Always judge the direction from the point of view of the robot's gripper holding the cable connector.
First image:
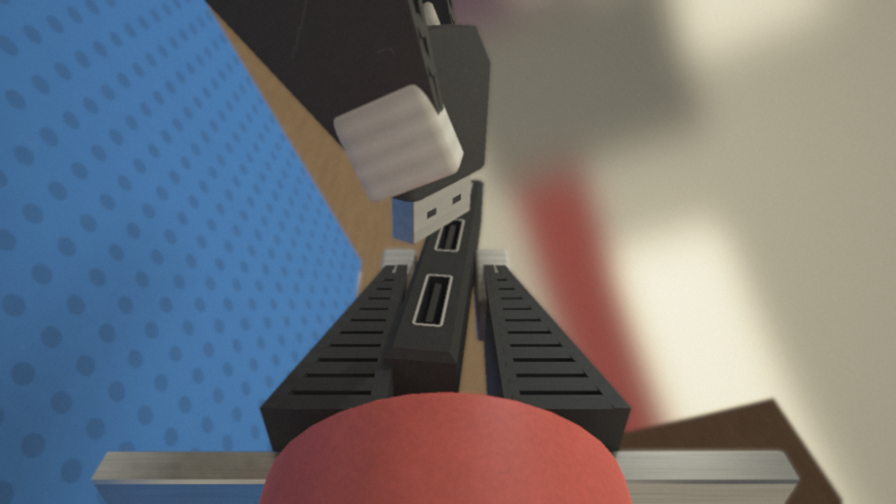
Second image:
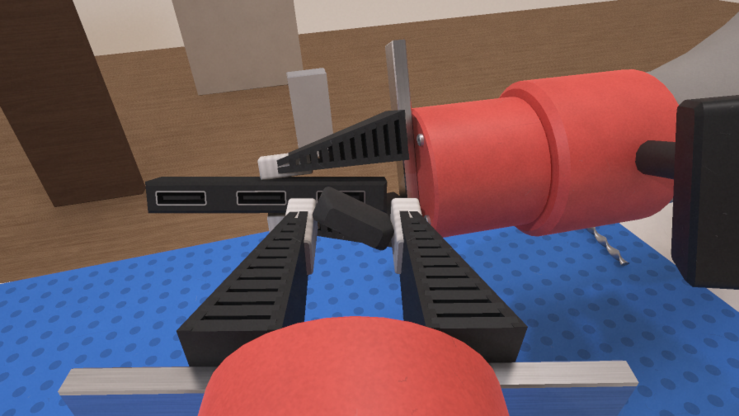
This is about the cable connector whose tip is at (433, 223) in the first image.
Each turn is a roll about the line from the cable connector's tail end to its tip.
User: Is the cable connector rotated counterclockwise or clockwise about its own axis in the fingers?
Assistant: Clockwise
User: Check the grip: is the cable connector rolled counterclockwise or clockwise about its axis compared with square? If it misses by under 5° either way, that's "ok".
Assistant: Clockwise
